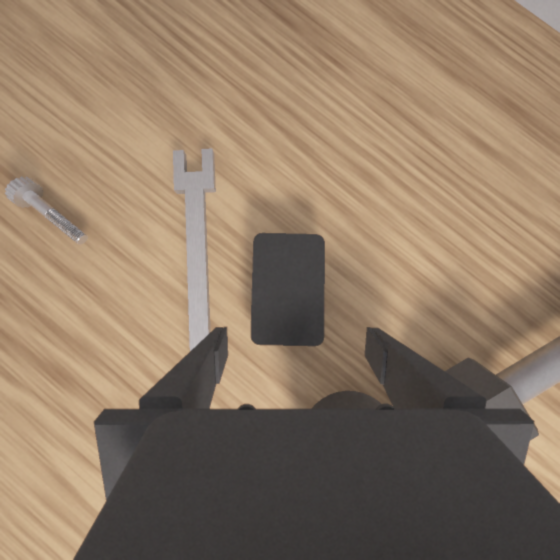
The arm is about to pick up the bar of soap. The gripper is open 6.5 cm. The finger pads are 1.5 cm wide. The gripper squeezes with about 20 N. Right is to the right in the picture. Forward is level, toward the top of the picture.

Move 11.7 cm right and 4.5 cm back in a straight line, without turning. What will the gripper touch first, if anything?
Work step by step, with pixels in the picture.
Path of the gripper's tip: (296, 341) to (548, 439)
Height above the table: 11.1 cm to 11.1 cm
Nothing is in the way.
Answer: Nothing
